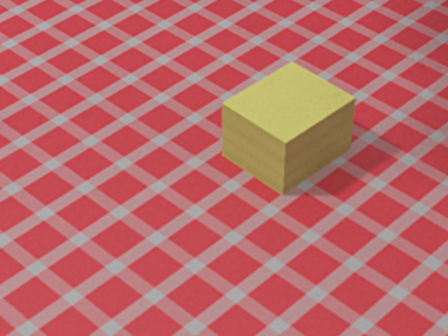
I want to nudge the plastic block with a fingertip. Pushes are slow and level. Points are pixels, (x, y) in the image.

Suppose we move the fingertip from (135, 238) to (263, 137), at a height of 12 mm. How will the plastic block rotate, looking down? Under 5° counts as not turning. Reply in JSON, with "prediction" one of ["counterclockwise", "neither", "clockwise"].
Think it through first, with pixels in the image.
In the image, it goes mostly right.
The center of mass is at (287, 126). Projected to the push's height, it's at (288, 118).
The push's line passes through the center of mass.
Pushing right, through the center of mass, slides it with almost no turn.
Answer: {"prediction": "neither"}
